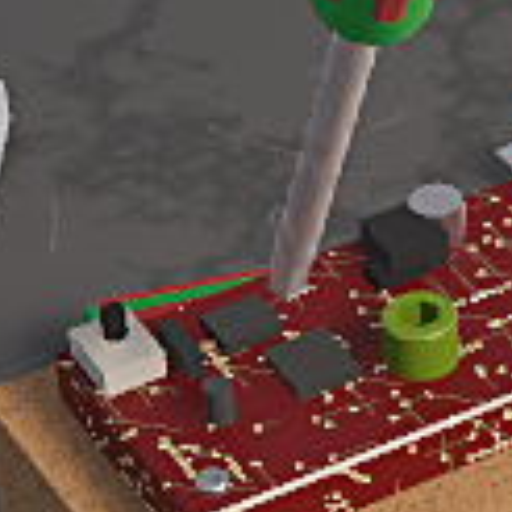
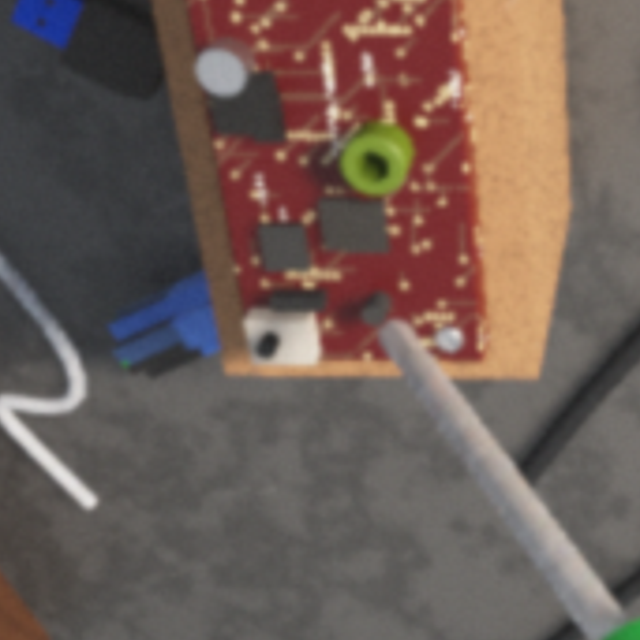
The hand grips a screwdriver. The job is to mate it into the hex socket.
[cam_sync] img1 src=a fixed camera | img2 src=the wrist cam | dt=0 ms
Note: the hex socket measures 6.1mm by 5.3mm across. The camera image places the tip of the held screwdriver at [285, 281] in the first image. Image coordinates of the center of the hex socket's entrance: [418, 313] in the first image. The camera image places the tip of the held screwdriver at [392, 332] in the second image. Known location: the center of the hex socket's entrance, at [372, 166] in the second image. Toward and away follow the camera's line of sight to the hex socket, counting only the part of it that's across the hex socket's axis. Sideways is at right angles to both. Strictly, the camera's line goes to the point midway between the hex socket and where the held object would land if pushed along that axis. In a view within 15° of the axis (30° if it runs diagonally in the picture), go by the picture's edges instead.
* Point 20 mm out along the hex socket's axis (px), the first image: [410, 192]
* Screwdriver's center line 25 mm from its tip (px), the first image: [309, 200]
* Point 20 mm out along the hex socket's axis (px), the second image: [345, 220]
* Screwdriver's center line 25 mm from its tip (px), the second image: [452, 415]
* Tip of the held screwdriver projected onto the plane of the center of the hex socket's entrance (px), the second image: [411, 281]
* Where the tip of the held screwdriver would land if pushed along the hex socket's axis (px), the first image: [295, 385]
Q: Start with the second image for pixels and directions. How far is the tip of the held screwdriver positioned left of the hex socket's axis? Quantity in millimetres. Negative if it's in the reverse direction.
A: -13.1
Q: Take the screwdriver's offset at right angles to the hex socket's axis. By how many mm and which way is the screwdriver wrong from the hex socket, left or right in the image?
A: 13.1 mm right
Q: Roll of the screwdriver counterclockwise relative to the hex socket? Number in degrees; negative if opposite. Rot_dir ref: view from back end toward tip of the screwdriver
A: 1.5
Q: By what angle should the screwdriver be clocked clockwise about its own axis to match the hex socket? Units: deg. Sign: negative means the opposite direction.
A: 1.5
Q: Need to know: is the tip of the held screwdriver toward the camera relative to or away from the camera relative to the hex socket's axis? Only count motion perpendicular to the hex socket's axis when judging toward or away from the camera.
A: Away
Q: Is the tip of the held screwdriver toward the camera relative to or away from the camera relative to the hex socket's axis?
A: Away
